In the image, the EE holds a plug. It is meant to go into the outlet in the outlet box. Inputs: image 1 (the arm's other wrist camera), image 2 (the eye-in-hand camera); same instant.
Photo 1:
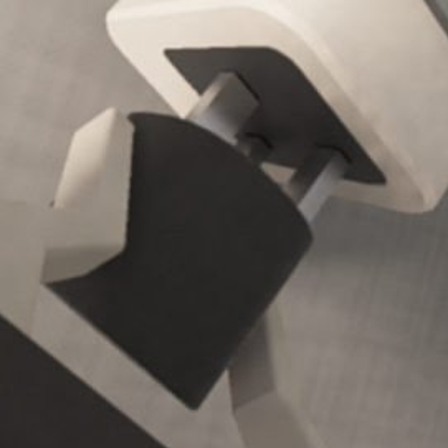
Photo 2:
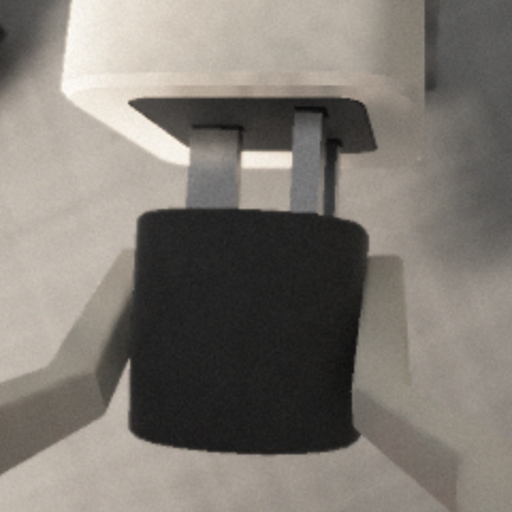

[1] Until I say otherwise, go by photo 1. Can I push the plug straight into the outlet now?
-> Yes. It's lined up and straight, so guide it straight in.
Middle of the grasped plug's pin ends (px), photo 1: [264, 113]
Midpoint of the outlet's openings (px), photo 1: [265, 113]
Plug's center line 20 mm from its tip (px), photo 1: [200, 195]
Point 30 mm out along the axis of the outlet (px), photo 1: [168, 240]
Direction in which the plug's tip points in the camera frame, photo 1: [0.62, -0.72, 0.32]
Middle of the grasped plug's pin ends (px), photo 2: [262, 129]
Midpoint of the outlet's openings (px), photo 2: [263, 128]
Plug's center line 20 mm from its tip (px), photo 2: [255, 252]
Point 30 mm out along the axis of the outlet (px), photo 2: [256, 314]
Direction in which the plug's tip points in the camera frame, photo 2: [0.03, -0.99, 0.15]
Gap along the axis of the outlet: 0.3 mm
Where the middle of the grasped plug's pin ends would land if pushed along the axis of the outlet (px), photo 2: [262, 128]
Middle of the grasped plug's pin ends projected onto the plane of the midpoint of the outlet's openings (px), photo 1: [265, 112]
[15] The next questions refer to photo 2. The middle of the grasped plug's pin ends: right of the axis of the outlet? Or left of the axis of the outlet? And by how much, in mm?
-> 0.2 mm left
